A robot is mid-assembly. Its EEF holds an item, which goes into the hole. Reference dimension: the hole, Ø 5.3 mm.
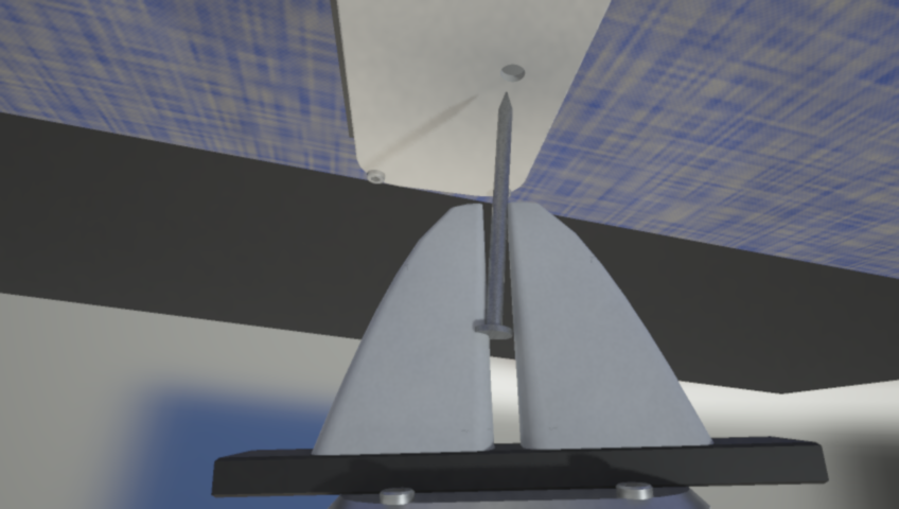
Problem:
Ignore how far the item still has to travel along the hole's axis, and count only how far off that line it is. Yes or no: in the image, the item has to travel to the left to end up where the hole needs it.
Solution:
No
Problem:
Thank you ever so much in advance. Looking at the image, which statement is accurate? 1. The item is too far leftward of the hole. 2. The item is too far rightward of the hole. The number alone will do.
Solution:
1
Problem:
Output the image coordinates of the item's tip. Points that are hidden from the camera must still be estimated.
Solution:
(506, 92)
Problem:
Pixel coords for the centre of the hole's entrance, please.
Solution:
(512, 73)
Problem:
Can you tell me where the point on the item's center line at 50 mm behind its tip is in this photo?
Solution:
(493, 321)
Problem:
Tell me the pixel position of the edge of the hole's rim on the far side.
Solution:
(512, 82)
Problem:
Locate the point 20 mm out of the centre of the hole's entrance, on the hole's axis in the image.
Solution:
(508, 152)
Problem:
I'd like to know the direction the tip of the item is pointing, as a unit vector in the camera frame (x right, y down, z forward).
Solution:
[0.08, -0.93, 0.37]
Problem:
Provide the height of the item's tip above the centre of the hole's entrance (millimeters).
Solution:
5 mm
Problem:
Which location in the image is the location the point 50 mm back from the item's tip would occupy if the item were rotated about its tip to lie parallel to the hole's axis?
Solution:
(493, 321)
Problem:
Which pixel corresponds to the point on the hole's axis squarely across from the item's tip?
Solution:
(511, 90)
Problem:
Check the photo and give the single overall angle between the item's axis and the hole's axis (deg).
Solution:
0°
